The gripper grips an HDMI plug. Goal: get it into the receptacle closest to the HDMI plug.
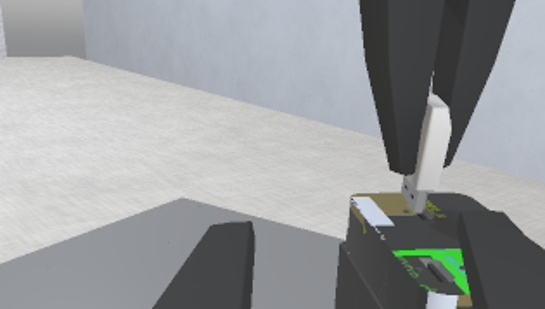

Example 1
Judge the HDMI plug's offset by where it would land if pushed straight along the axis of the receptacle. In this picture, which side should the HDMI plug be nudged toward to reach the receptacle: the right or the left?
It should be nudged toward the right.

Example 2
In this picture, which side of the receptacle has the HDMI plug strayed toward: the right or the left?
It has strayed toward the left.

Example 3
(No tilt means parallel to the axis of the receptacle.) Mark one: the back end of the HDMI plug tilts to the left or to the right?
right

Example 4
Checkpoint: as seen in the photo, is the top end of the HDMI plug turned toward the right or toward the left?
right

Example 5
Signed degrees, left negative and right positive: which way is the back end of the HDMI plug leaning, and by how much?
+4°

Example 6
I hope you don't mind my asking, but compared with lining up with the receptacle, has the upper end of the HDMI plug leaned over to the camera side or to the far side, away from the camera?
Camera side

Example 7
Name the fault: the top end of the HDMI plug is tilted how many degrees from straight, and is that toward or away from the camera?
11 degrees toward the camera

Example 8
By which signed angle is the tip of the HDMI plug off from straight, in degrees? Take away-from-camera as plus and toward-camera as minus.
+11°

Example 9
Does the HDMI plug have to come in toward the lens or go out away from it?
in

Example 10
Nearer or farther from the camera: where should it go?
nearer
